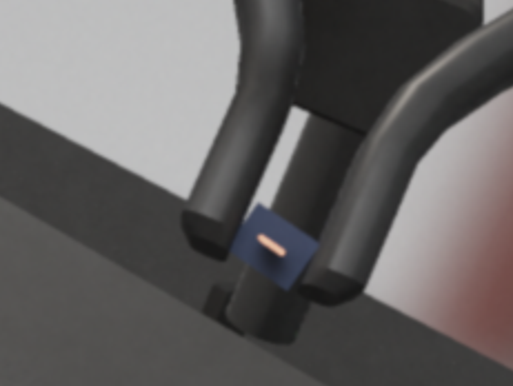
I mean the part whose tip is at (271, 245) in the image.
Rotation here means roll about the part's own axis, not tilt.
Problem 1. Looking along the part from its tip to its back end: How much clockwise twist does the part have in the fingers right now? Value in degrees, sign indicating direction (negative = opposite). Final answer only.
11
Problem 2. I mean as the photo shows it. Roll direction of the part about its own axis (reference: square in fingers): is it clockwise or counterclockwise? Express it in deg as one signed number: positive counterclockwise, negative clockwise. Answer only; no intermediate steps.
-11
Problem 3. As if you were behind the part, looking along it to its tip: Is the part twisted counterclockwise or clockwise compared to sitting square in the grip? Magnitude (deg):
Counterclockwise, 11°
